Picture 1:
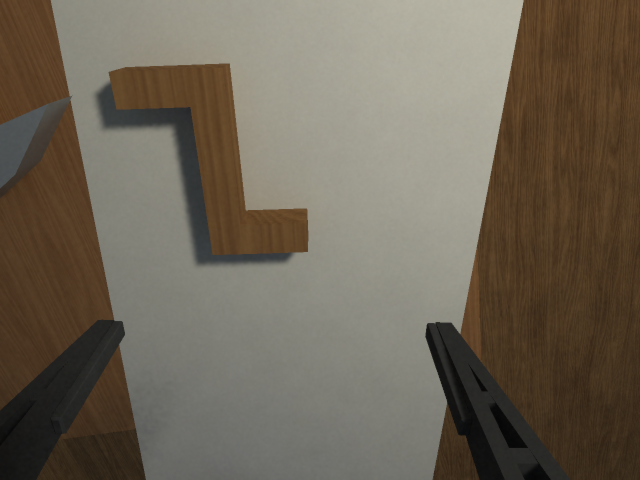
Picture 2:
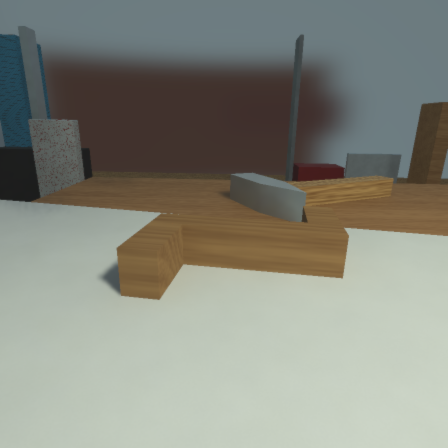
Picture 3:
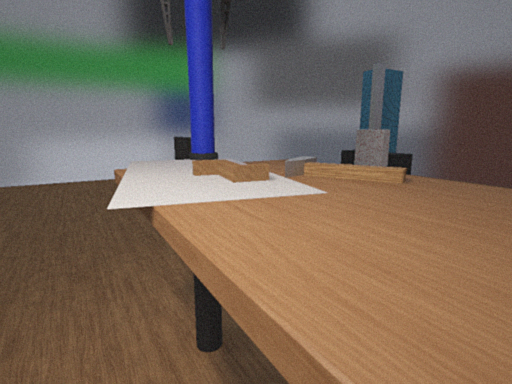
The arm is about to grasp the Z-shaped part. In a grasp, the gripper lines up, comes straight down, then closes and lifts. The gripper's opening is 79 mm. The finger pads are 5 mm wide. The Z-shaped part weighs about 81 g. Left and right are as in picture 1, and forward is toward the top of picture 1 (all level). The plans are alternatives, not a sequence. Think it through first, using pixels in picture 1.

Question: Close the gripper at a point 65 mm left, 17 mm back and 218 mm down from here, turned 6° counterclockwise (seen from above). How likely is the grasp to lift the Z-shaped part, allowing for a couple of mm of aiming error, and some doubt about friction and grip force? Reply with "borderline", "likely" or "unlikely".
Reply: Open fingertips: [152, 165] and [264, 155]
Their height above the table: 6 mm
Way in: clear.
The fingers overlap it by 23 mm from their tips.
Width at the pads: 21 mm
Once gripped, the pads press on it head-on.
Weight: about 81 g
Center of mass: [220, 163], 2 mm horizontally from the middle of where it's gripped
The pads can hold that.
Answer: likely

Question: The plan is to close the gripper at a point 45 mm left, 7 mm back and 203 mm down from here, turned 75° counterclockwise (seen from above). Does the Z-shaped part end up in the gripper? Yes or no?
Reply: Open fingertips: [220, 205] and [244, 91]
Their height above the table: 20 mm
Way in: a finger hits the Z-shaped part at [215, 210].
Answer: No

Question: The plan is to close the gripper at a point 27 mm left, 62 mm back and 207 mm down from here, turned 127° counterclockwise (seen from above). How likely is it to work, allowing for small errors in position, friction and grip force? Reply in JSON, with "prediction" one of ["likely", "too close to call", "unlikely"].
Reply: Open fingertips: [227, 183] and [298, 264]
Their height above the table: 17 mm
Way in: a finger hits the Z-shaped part at [225, 184].
Answer: {"prediction": "unlikely"}

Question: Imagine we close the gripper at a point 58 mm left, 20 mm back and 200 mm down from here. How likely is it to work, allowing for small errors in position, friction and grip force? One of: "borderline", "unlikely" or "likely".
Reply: Open fingertips: [153, 171] and [272, 172]
Their height above the table: 24 mm
Way in: clear.
The fingers overlap it by 5 mm from their tips.
Width at the pads: 21 mm
Once gripped, the pads press on it head-on.
Weight: about 81 g
Center of mass: [220, 163], 3 mm horizontally from the middle of where it's gripped
The pads can hold that.
Answer: likely
